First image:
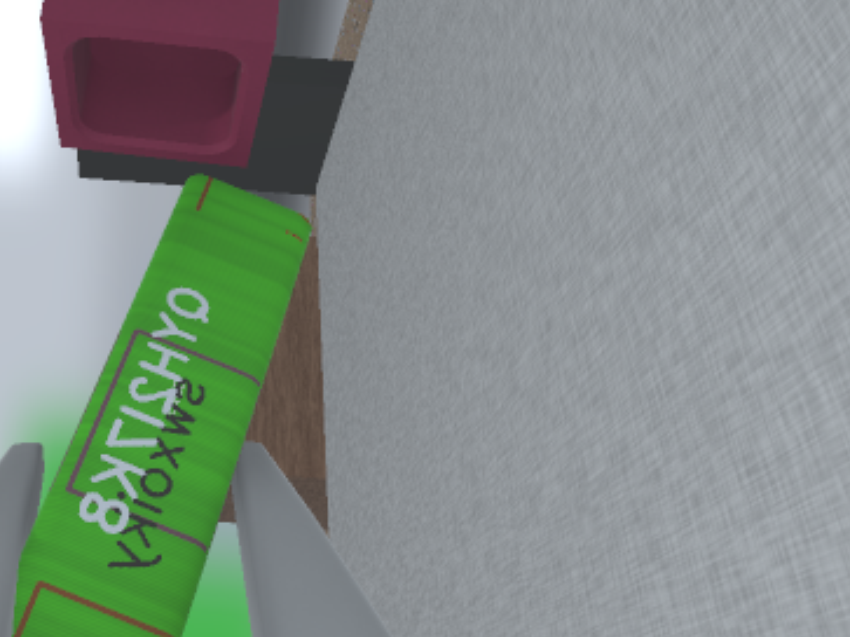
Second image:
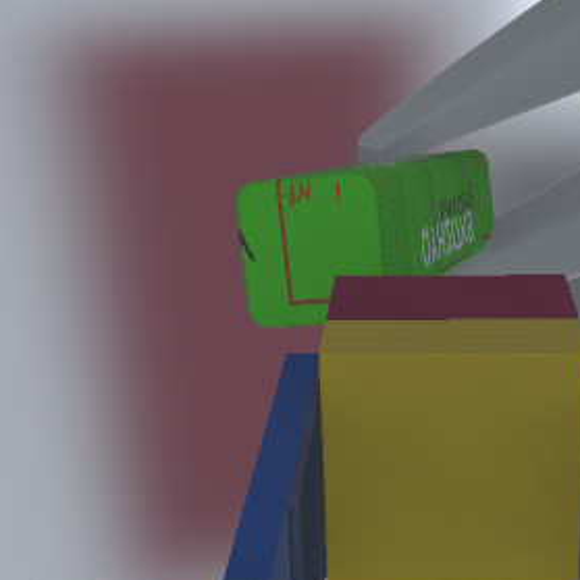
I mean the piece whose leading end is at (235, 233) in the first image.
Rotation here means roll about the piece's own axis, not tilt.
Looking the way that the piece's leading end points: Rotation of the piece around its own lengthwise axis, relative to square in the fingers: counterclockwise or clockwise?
Clockwise
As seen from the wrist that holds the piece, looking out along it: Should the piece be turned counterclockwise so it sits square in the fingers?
Yes
